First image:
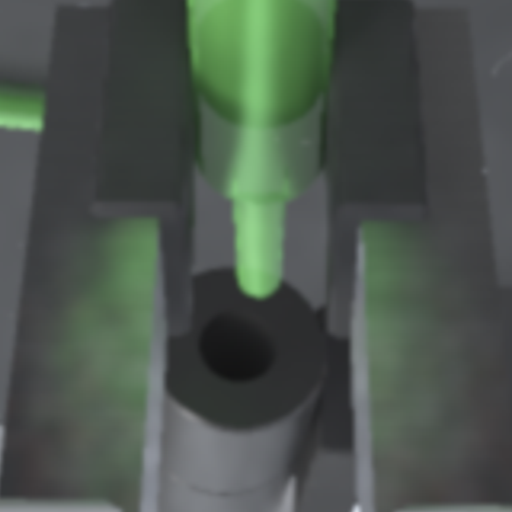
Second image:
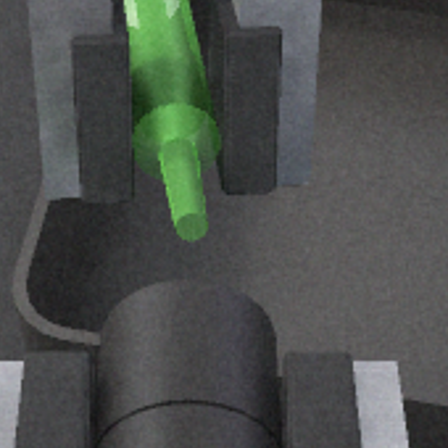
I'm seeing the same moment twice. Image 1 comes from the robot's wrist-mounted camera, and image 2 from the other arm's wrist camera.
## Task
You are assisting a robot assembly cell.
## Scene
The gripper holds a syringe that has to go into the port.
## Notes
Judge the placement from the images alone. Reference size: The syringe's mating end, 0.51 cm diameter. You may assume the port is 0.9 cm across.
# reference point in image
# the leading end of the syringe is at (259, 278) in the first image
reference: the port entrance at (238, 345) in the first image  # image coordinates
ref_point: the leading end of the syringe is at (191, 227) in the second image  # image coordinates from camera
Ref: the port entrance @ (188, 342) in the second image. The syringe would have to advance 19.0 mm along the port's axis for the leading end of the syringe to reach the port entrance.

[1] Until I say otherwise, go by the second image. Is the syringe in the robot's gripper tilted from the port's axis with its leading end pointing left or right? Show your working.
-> Leading end at (191, 227)
50 mm back along its center line: (158, 46)
If it were straight, that would be at (191, 11)
The difference has a component of 33.2 px left
At about 6.57 px/mm, that's 33.2 / 6.57 = 5.1 mm
Its tail end leans asin(5.1 / 50) = 6° that way, so its leading end points right
Answer: right
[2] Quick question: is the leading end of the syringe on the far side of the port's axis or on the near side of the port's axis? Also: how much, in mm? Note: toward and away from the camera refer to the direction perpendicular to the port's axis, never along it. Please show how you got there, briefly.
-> The second image: leading end at (191, 227), port at (188, 342)
The first image: leading end at (259, 278), port at (238, 345)
Let g be the gap along the axis, d the offset away from the second image's camera, and s the offset to the right in the second image
s ≈ 0.4 mm
In the second image it looks 14.5 mm out along the axis: 0.71 g - 0.71 d = 14.5
In the first image it looks 7.1 mm out along the axis: 0.44 g + 0.88 d + 0.15 s = 7.1
Solving: g = 18.9 mm, d = -1.5 mm
Answer: near side, 1.5 mm
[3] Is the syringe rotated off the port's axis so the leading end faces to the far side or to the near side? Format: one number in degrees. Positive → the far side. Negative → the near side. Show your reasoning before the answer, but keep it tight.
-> Leading end at (191, 227)
50 mm back along its center line: (158, 46)
If it were straight, that would be at (191, 11)
The difference has a component of 32.8 px to the far side
At about 5.82 px/mm, that's 32.8 / 5.82 = 5.6 mm
Its tail end leans asin(5.6 / 50) = 6° that way, so its leading end points to the near side
Answer: -6
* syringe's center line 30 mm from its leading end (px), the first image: (260, 85)
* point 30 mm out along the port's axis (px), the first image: (266, 211)
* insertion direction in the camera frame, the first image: [-0.09, 0.56, 0.82]
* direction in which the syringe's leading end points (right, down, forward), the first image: [0.01, 0.66, 0.75]
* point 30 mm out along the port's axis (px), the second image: (188, 181)
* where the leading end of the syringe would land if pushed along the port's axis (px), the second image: (191, 333)
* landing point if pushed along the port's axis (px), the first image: (241, 358)
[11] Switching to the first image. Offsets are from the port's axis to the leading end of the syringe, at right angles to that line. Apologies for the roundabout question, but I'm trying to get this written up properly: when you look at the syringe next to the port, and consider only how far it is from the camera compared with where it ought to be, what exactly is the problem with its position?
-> It's too close to the camera
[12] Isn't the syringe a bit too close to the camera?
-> Yes
